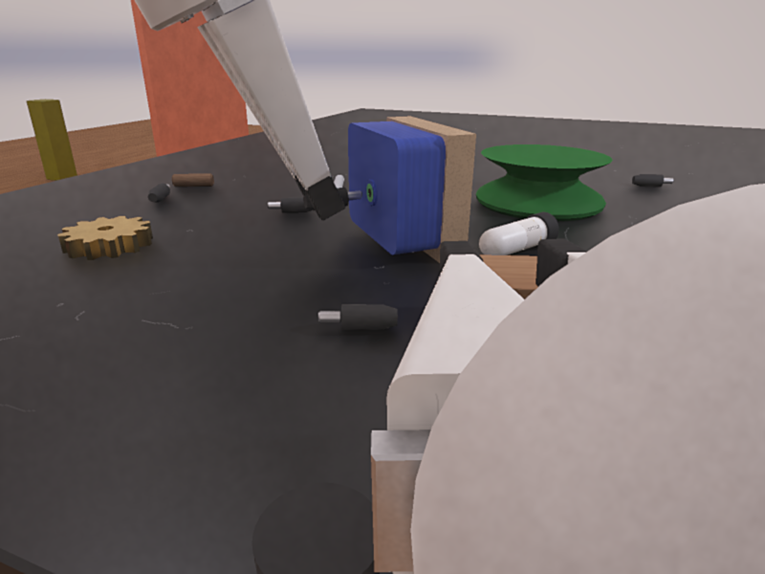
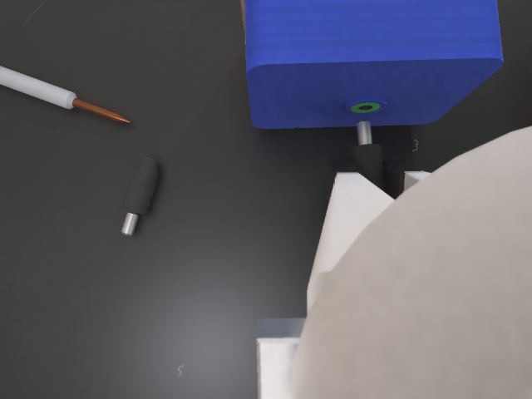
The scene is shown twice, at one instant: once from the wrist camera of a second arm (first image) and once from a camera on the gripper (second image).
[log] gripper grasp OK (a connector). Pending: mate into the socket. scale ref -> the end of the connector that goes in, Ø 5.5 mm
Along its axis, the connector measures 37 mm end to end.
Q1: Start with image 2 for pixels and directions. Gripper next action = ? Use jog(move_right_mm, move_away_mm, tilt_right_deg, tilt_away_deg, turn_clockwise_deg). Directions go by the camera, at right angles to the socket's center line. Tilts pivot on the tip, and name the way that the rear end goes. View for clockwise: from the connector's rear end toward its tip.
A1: jog(1.1, -0.7, -2, -2, 0)
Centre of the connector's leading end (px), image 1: x=361, y=194
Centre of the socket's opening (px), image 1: x=369, y=192
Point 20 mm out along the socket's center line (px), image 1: x=340, y=195
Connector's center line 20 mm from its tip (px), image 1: x=331, y=198
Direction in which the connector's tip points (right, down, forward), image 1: [0.91, -0.18, 0.38]
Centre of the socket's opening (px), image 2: x=365, y=107
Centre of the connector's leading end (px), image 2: x=363, y=121
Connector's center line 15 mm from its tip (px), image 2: x=366, y=157
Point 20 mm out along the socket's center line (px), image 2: x=368, y=155
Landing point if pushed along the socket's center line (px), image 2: x=362, y=108
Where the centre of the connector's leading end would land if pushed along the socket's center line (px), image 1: x=369, y=193
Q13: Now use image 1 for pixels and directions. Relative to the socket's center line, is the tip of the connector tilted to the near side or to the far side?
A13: Far side
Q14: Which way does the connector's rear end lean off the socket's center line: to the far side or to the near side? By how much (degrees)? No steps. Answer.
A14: 2° to the near side
